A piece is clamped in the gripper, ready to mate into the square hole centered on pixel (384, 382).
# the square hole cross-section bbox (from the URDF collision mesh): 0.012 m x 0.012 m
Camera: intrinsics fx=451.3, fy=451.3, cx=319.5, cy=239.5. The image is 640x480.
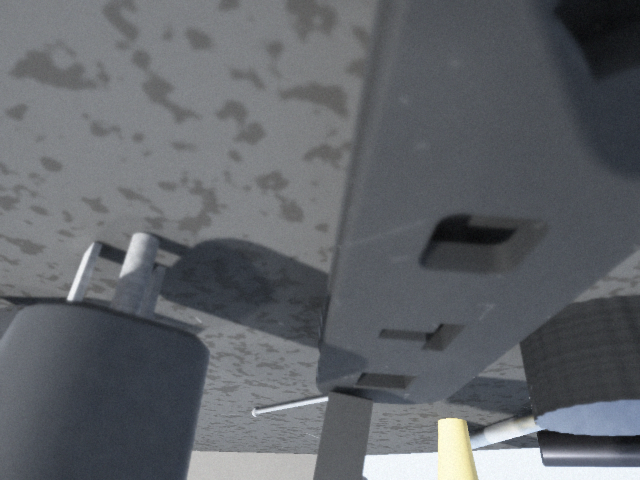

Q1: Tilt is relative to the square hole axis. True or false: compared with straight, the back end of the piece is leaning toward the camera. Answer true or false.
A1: false

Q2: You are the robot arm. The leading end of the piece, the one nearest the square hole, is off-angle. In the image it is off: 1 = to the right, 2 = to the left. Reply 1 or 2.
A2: 1

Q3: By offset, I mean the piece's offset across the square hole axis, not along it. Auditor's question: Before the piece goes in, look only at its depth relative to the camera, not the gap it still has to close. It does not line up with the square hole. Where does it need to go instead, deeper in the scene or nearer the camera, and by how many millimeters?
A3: Nearer the camera, 9 mm

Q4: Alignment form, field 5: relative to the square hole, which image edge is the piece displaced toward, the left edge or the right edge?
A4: Left edge
